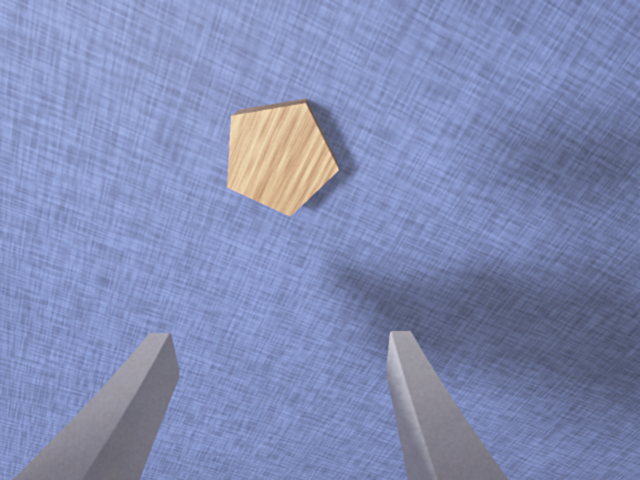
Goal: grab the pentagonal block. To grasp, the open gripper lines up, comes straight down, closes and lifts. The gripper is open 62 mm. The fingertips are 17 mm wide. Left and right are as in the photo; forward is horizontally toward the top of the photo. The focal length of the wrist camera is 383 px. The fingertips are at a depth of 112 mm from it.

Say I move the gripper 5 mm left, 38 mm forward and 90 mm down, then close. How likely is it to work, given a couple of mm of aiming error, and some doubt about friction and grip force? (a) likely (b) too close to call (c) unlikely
a
